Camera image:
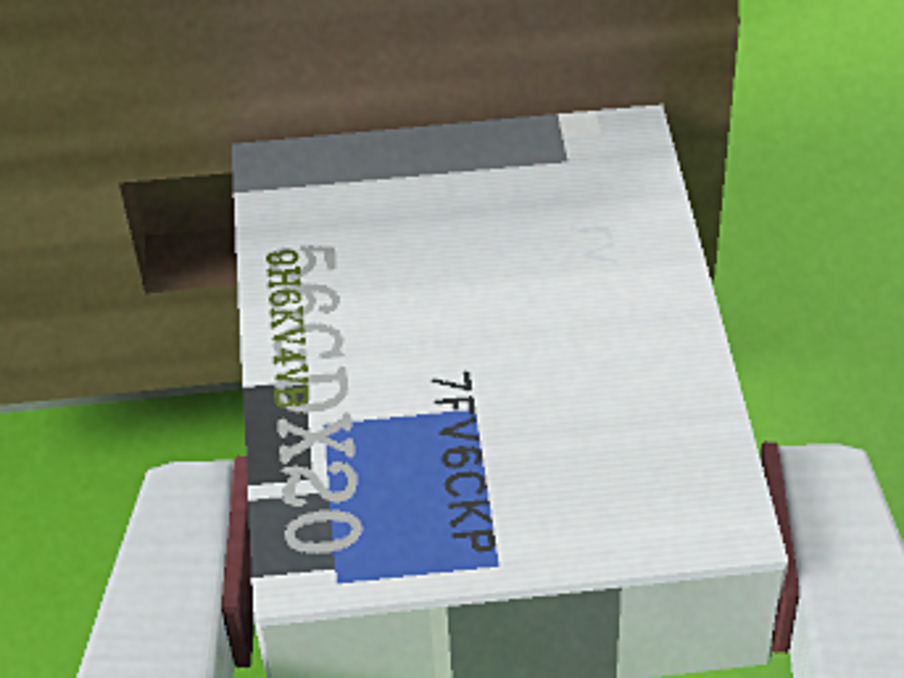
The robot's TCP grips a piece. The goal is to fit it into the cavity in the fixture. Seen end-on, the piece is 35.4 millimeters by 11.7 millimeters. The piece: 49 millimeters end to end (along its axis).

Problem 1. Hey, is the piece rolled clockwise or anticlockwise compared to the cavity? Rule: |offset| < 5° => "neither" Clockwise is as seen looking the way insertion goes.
neither
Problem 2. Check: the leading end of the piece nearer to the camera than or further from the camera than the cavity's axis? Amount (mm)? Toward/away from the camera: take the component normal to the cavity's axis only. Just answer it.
3.3 mm nearer
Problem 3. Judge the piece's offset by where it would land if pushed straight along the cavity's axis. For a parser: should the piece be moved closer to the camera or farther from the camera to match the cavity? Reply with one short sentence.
It should be moved farther from the camera.
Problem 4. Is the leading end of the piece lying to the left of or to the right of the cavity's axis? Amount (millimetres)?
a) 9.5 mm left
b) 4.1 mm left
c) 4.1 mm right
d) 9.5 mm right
d
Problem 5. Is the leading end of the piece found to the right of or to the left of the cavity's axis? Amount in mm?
9.5 mm right
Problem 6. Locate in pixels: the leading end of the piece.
(451, 177)
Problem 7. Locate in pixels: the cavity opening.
(343, 220)
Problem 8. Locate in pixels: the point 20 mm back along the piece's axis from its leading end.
(477, 345)
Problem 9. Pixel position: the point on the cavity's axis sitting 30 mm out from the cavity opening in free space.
(370, 483)
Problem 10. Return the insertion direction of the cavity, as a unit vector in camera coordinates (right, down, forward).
[-0.13, -0.79, 0.60]
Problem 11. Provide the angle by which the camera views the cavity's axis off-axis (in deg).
41
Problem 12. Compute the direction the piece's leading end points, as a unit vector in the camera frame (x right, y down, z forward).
[-0.13, -0.79, 0.60]
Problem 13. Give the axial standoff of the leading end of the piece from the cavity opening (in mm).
0.2
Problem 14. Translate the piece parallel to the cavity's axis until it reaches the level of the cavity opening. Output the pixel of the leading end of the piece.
(450, 176)
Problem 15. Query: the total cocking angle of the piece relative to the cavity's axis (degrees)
0
